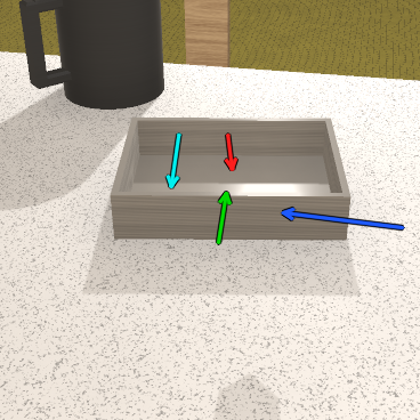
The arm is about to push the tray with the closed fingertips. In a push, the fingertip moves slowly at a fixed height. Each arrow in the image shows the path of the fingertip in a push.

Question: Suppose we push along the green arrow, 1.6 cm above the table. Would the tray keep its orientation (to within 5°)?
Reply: Yes.
